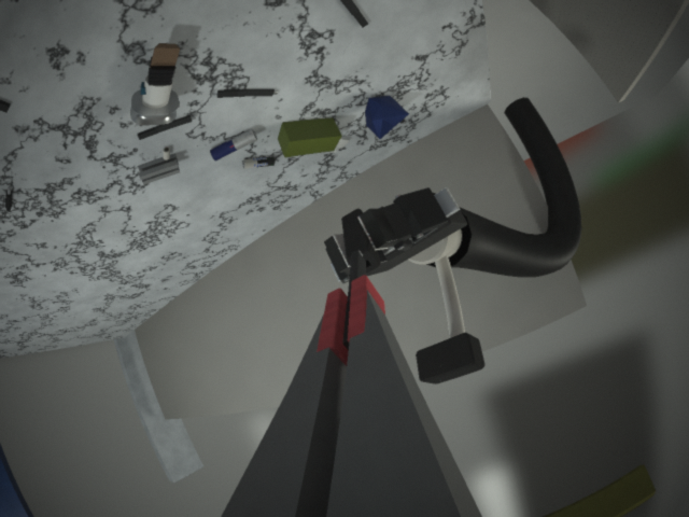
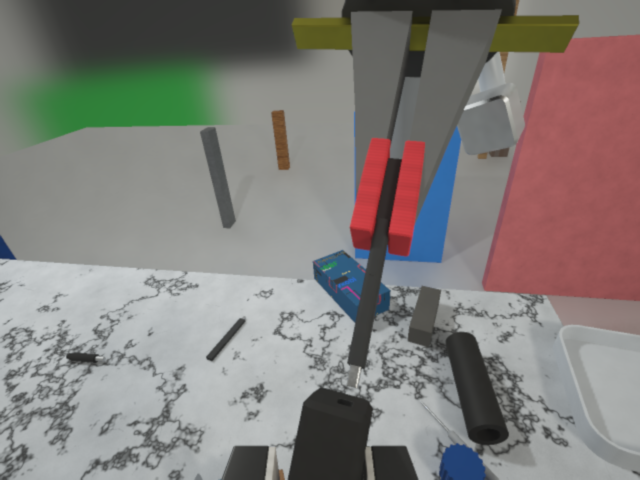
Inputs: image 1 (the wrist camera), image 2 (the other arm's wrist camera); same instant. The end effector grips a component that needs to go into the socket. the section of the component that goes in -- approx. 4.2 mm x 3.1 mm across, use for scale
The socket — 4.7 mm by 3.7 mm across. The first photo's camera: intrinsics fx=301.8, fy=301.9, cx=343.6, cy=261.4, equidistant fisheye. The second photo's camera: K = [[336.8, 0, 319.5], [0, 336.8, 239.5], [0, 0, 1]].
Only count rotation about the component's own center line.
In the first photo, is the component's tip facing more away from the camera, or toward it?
away
